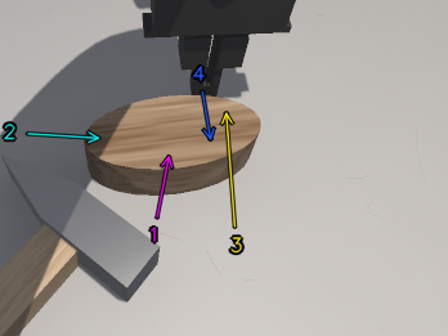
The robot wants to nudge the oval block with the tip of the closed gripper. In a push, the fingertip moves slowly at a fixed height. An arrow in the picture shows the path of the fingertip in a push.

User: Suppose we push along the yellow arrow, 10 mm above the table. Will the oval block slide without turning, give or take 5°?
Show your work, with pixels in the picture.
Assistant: The push goes from [234, 227] to [226, 113].
In the picture, it goes mostly up.
The center of mass is at [171, 145]. Projected to the push's height, it's at [170, 151].
The push's line passes right of the center of mass.
Pushing up, right of the center of mass, turns it counterclockwise.
Answer: No.
